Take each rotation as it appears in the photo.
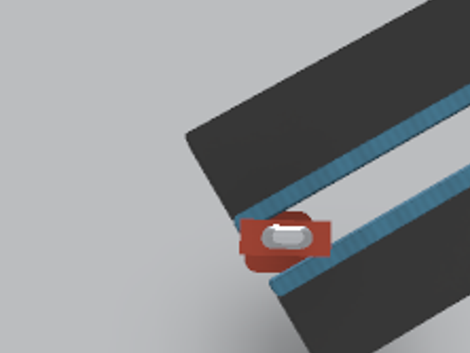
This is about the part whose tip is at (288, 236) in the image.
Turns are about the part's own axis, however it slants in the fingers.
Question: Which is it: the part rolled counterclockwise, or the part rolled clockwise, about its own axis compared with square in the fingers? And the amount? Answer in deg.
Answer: Clockwise, 32 degrees

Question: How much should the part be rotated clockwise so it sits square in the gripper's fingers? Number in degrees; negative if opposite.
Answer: -32
